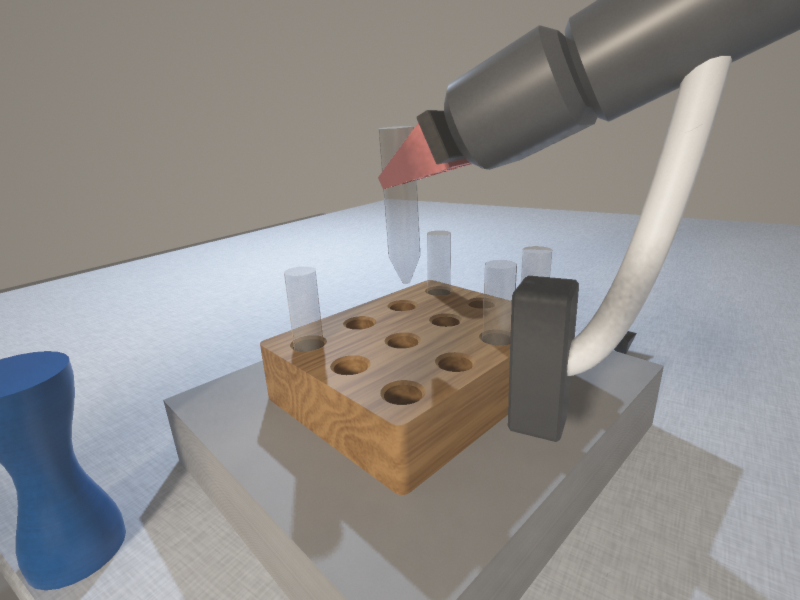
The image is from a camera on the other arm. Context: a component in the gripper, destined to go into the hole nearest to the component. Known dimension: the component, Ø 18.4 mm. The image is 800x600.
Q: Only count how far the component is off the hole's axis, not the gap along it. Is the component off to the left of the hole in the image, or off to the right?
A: It's off to the right.
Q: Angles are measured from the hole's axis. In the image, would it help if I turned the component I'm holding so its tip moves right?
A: No
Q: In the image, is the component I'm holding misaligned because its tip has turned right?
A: Yes
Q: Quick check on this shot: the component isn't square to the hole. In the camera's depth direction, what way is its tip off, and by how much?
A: Away from the camera, 3°
